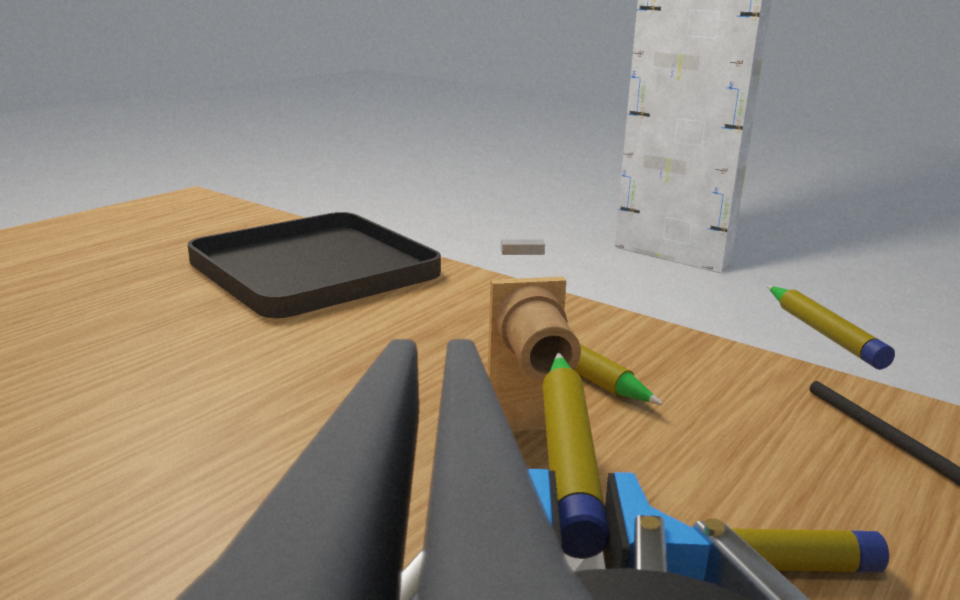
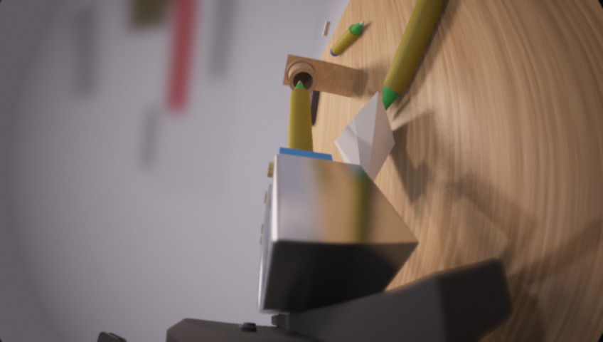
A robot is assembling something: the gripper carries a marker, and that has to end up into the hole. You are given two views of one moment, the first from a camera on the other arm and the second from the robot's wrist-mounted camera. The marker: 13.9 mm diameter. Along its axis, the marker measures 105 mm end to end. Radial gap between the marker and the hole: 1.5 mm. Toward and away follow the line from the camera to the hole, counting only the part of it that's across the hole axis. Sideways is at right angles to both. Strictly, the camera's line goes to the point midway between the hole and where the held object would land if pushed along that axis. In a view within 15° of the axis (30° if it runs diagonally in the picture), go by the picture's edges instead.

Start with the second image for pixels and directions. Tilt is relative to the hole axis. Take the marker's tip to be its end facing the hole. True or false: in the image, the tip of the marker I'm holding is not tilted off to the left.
True
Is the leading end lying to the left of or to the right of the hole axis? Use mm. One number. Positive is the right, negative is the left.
-3
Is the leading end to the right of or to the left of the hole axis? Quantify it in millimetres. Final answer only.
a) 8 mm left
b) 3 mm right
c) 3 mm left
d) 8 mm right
c
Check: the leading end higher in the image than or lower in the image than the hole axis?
Higher
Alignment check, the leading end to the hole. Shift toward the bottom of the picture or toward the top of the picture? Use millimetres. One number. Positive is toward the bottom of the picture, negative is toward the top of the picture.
2
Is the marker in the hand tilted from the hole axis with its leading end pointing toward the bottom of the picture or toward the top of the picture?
Up
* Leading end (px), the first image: (558, 355)
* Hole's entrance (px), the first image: (551, 355)
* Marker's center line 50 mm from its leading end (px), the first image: (567, 425)
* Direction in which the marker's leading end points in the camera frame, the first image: [0.03, -0.38, 0.92]
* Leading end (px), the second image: (299, 81)
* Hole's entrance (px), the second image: (303, 81)
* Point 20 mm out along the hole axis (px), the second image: (304, 88)
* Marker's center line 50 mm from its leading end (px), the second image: (299, 118)
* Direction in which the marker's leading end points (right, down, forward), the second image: [0.00, -0.77, 0.64]
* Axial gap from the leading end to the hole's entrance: 6 mm
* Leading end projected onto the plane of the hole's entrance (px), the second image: (299, 79)
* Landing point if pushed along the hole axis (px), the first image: (554, 347)
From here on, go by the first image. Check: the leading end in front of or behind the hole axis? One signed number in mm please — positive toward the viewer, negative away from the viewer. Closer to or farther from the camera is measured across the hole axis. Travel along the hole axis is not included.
2
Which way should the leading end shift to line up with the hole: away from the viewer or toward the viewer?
Away
